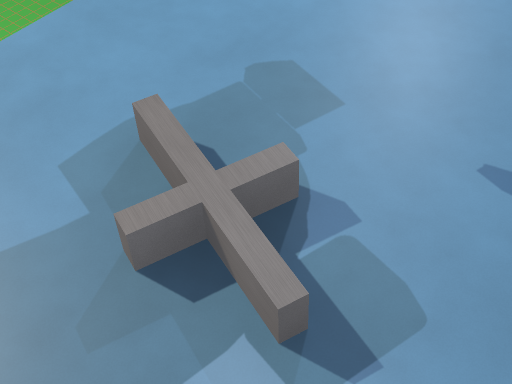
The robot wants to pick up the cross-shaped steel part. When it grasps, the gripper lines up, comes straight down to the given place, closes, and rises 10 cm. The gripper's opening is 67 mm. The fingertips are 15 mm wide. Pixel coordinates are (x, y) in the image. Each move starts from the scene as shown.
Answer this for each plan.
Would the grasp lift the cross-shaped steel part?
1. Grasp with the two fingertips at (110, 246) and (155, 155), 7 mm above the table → No
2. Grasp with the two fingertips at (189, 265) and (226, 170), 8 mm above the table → Yes
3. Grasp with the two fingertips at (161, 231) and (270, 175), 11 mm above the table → No
